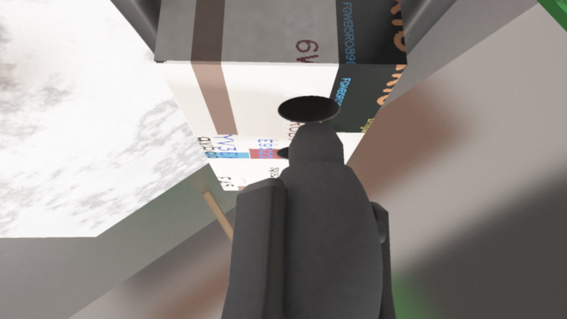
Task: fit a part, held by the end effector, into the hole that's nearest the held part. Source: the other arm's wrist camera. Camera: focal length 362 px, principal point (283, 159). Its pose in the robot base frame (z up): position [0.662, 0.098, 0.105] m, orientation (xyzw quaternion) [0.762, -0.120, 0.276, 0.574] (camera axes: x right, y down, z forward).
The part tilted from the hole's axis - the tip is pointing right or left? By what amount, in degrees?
0°
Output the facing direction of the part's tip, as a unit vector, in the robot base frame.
[0.56, 0.00, -0.83]
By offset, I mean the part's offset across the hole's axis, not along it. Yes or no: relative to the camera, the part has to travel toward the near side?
Yes
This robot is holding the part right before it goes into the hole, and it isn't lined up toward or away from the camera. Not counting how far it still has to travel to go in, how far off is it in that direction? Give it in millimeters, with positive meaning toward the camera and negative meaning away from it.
-6.1 mm
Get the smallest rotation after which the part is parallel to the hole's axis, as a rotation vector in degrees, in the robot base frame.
[0, 0, 0]
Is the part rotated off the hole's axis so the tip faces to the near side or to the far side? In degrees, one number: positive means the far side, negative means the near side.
0
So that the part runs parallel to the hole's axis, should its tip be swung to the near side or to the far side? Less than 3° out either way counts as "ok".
ok
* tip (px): (315, 129)
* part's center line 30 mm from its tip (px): (320, 276)
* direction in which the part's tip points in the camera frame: [0.00, -0.95, 0.31]
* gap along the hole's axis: 1.6 mm
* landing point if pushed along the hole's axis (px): (315, 122)
